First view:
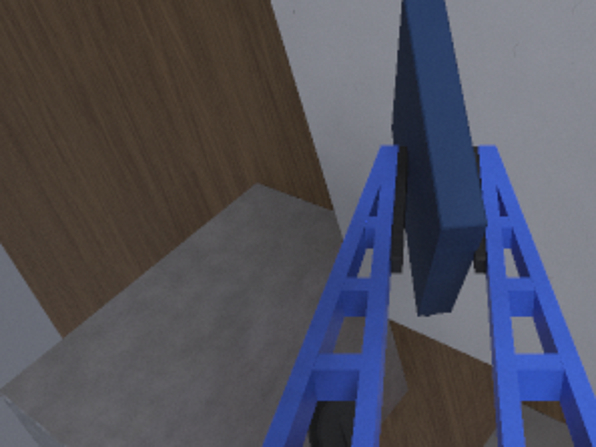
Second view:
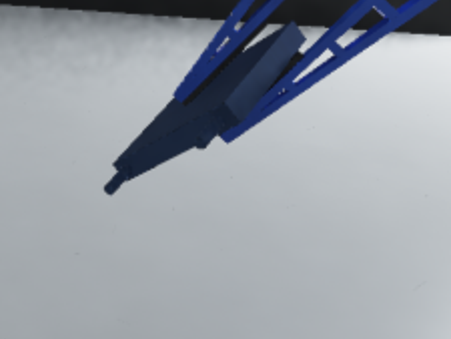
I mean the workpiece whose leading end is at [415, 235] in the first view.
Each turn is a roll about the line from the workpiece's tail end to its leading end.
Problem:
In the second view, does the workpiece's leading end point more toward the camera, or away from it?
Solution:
Toward

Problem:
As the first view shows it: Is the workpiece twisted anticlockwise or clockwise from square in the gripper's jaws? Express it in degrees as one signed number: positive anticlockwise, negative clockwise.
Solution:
9
